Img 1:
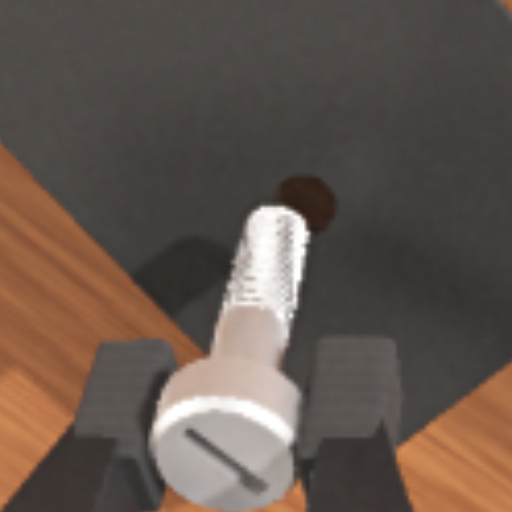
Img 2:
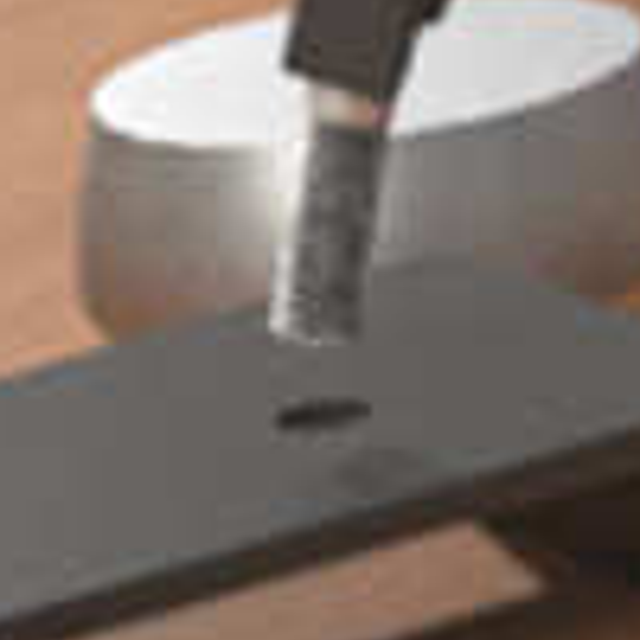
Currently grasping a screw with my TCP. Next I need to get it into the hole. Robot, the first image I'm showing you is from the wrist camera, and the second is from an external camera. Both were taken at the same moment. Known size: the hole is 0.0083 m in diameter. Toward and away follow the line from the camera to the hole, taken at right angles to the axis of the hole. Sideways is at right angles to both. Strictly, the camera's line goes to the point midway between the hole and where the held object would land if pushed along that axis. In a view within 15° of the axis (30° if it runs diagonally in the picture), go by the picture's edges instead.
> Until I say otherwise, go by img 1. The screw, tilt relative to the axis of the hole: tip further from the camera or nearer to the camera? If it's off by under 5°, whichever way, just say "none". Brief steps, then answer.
If it were straight, the screw would be seen about 22° from end-on
It's seen about 34° from end-on
Its rear end leans 34 - 22 = 12° further from the camera, so its tip points nearer to the camera
=> nearer
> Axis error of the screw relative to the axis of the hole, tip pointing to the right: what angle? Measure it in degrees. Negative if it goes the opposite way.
-10
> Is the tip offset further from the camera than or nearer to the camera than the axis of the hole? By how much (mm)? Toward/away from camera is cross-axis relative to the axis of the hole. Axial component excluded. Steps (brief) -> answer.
Img 1: tip at [275, 232], hole at [304, 205]
Img 2: tip at [317, 335], hole at [322, 414]
Let g be the gap along the axis, d the offset away from img 1's camera, and s the offset to the right in img 1
s ≈ -1.3 mm
In img 1 it looks 4.5 mm out along the axis: 0.35 g + 0.94 d + 0.01 s = 4.5
In img 2 it looks 6.7 mm out along the axis: 0.95 g - 0.21 d + 0.21 s = 6.7
Solving: g = 7.8 mm, d = 1.9 mm
=> 1.9 mm further
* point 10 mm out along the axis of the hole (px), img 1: [288, 231]
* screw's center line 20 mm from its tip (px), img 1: [252, 334]
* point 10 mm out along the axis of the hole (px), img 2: [307, 302]
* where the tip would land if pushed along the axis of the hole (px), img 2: [327, 422]
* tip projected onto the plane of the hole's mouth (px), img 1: [288, 212]
